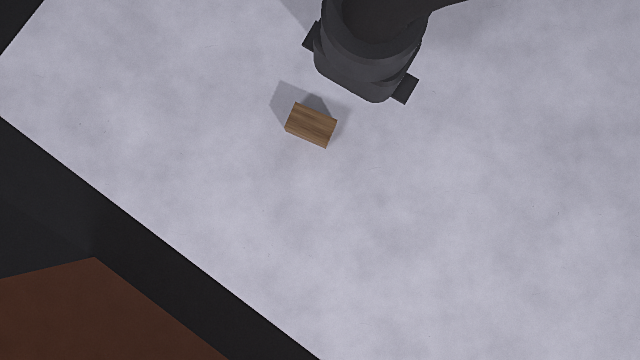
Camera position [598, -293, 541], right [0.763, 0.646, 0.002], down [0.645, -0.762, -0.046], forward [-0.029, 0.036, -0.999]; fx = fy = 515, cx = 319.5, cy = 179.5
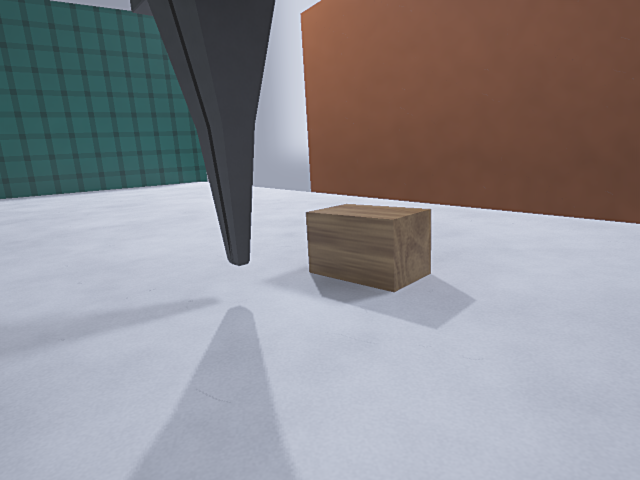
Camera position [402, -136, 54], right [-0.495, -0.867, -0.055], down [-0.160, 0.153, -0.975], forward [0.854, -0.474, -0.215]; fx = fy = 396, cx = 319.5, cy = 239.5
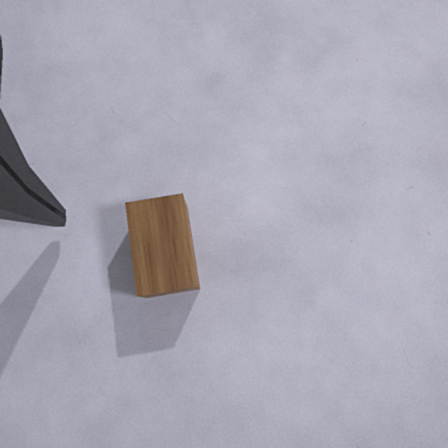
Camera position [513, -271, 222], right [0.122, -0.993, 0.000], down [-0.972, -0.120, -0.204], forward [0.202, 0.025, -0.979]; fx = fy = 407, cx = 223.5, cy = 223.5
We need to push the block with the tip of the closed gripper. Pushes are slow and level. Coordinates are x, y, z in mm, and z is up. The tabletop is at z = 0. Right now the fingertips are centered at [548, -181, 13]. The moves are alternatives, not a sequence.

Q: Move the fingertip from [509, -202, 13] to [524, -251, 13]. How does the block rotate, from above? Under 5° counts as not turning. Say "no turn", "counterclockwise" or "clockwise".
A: counterclockwise

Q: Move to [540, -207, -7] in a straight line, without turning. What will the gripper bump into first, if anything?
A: The table

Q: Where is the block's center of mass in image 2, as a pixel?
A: [367, 242]

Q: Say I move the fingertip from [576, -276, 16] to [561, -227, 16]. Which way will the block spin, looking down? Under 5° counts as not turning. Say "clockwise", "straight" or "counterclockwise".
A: counterclockwise

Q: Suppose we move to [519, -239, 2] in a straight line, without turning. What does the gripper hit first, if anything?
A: The block

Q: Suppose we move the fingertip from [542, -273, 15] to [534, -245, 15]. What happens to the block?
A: It slides, and turns clockwise by about 15° (seen from above).
